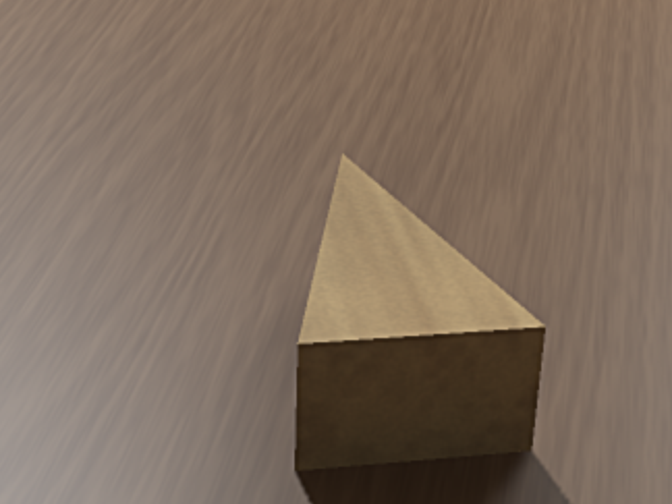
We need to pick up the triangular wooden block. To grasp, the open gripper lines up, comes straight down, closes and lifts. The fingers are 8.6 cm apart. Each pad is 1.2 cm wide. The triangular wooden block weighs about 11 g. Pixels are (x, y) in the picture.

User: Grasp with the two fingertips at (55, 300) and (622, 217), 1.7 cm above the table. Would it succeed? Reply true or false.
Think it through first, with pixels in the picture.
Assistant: Way in: clear.
The fingers overlap it by 0.2 cm from their tips.
Width at the pads: 2.0 cm
Once gripped, the pads press on it about 15° from head-on.
Weight: about 11 g
Center of mass: (389, 327), 0.8 cm horizontally from the middle of where it's gripped
The pads can hold that.
Answer: true
